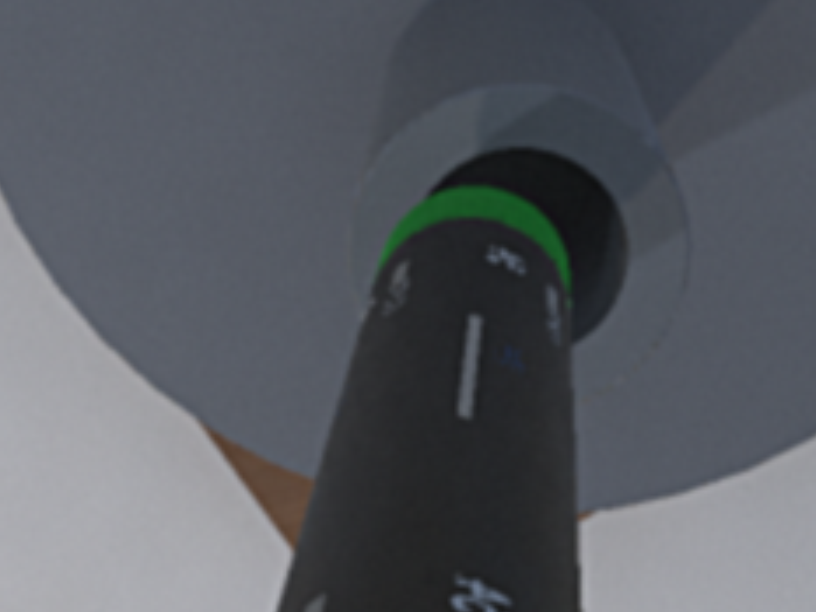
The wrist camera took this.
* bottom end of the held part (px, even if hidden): [473, 277]
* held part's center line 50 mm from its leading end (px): [449, 474]
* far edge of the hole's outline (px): [522, 360]
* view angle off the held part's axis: 16°
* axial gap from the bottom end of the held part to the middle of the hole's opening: 9.7 mm
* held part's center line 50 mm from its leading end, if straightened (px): [475, 480]
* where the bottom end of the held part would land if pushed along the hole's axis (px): [473, 248]
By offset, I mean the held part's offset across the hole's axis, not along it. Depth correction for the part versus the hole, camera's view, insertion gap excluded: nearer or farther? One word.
farther
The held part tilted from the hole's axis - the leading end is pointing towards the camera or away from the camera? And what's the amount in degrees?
away, 1°
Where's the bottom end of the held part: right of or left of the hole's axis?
left
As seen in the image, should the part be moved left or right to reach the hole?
Right
